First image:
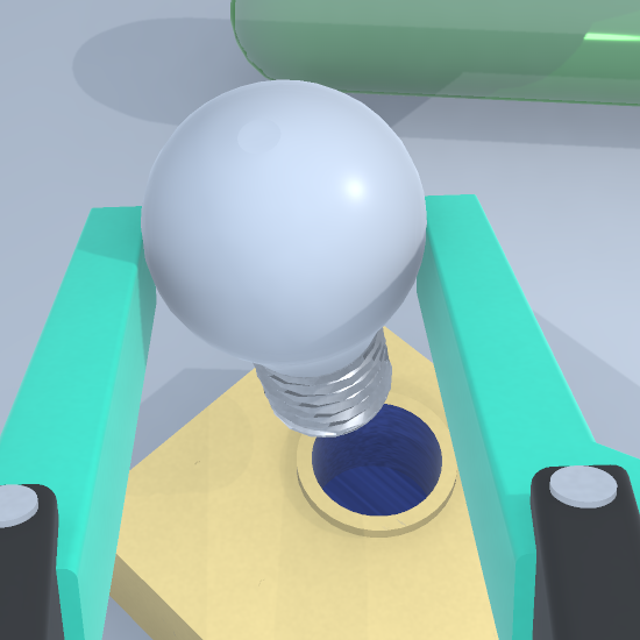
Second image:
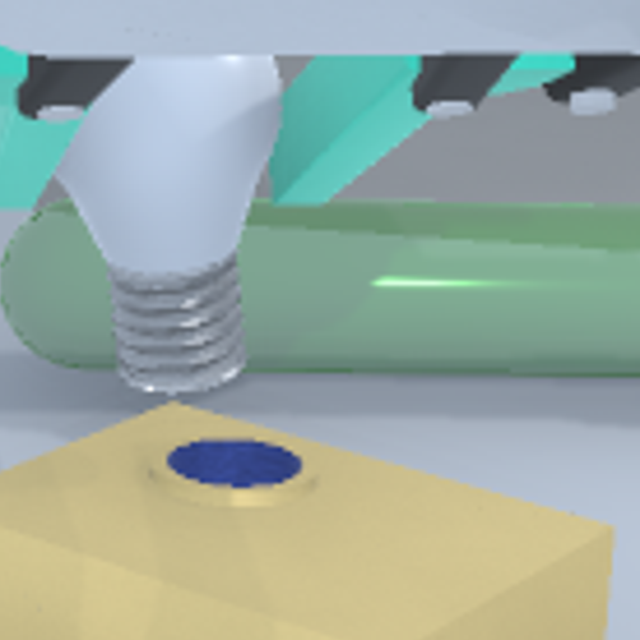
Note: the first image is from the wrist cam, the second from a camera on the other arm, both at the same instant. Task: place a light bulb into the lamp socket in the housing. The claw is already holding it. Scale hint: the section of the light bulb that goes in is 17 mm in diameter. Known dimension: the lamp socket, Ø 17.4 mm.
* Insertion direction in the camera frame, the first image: [0.03, 0.62, 0.79]
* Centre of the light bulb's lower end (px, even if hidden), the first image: (328, 381)
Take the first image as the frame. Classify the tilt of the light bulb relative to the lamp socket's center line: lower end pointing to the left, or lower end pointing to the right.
Right
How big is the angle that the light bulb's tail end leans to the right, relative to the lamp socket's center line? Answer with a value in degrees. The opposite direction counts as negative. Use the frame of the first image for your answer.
-7.6
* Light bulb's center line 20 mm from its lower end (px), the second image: (168, 224)
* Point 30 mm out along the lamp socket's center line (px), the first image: (384, 326)
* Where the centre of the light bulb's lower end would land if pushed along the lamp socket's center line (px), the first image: (328, 427)
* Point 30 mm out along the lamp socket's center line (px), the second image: (244, 238)
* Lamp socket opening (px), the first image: (376, 458)
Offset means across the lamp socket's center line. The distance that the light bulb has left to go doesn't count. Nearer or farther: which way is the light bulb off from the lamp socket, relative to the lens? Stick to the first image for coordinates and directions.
Farther
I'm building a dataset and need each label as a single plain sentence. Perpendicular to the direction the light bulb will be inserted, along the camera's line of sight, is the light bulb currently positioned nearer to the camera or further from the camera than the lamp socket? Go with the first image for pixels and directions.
It is positioned further from the camera.
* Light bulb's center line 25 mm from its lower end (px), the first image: (299, 278)
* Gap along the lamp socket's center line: 11 mm
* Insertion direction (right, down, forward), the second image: [-0.01, 0.95, 0.30]
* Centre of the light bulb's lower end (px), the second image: (182, 368)
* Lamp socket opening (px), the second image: (234, 462)
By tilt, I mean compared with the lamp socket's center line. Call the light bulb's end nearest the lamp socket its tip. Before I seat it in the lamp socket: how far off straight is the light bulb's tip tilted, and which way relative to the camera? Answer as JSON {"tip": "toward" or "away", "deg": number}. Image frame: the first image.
{"tip": "away", "deg": 5.6}
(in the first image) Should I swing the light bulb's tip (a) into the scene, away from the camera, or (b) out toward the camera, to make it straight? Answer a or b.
b
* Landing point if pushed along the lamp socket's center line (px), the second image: (179, 450)
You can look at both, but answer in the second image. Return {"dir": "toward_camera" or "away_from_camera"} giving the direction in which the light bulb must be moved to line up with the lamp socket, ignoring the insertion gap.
{"dir": "toward_camera"}
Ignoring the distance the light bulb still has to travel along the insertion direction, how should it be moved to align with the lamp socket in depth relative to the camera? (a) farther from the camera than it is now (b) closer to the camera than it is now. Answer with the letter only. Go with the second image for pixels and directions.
b
